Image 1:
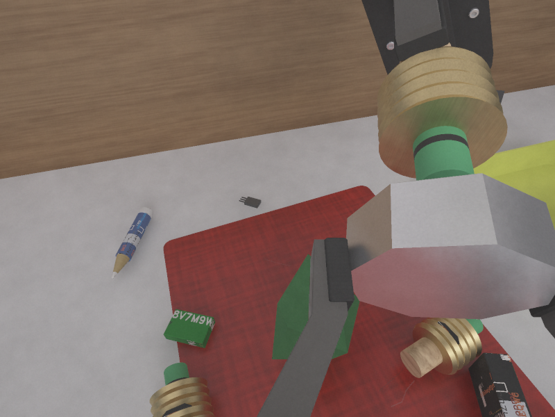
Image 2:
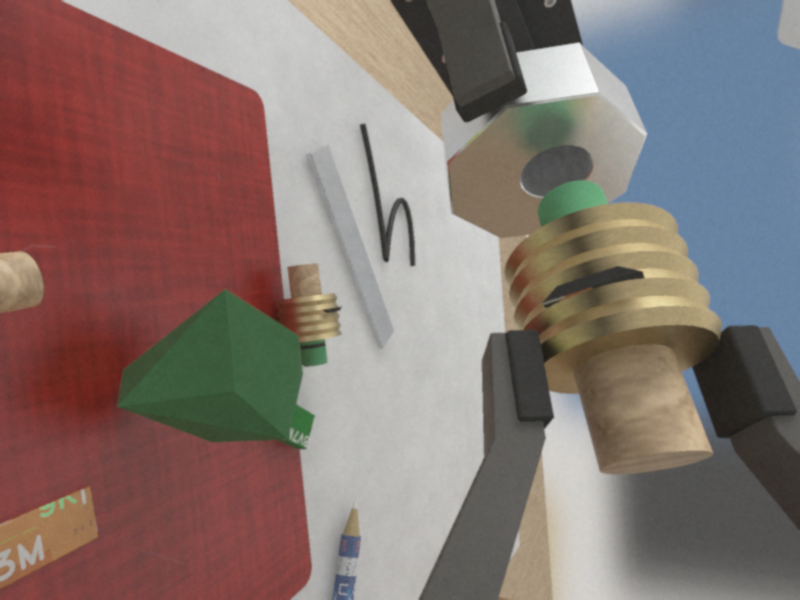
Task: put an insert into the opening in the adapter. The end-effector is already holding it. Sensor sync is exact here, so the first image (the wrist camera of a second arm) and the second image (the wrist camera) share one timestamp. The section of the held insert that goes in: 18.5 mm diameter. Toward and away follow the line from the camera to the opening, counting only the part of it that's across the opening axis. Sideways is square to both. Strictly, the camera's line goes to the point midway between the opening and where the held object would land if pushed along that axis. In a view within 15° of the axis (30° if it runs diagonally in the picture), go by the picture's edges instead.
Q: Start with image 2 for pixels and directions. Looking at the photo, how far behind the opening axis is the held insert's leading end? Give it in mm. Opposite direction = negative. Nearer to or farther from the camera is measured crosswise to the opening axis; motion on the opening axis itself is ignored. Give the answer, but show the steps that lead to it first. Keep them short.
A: Image 2: leading end at [569, 202], opening at [556, 173]
Image 1: leading end at [445, 185], opening at [441, 221]
Let g be the gap along the axis, d the offset away from image 2's camera, and s the offset to the right in image 2
s ≈ 1.3 mm
In image 2 it looks 9.0 mm out along the axis: 0.74 g + 0.67 d = 9.0
In image 1 it looks 2.6 mm across the axis (right is positive): -0.94 d + 0.34 s = 2.6
Solving: g = 14.2 mm, d = -2.3 mm
Final answer: -2.3
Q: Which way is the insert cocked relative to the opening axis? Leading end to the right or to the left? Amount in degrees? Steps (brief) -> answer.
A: Leading end at [569, 202]
50 mm back along its center line: [622, 366]
If it were straight, that would be at [617, 365]
The difference has a component of 5.2 px to the right
At about 4.64 px/mm, that's 5.2 / 4.64 = 1.1 mm
Its tail end leans asin(1.1 / 50) = 1° that way, so its leading end points to the left
Final answer: Left, 1°
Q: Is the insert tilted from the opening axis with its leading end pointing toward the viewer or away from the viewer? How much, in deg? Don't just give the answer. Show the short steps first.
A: If it were straight, the insert would be seen about 51° from end-on
It's seen about 53° from end-on
Its tail end leans 53 - 51 = 2° away from the viewer, so its leading end points toward the viewer
Final answer: Toward, 2°
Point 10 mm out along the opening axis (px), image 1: [438, 196]
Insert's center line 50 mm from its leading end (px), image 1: [430, 90]
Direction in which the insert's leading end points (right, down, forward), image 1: [-0.12, 0.85, -0.52]
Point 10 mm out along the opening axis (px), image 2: [563, 197]
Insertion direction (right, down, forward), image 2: [-0.05, -0.86, 0.51]
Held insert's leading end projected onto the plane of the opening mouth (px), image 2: [559, 166]
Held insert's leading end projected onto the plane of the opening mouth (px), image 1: [450, 220]
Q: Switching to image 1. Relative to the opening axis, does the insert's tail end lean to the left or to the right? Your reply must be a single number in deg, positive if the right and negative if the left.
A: -1
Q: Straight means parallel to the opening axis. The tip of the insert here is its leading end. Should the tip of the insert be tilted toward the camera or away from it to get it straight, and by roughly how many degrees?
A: Toward the camera, 2°
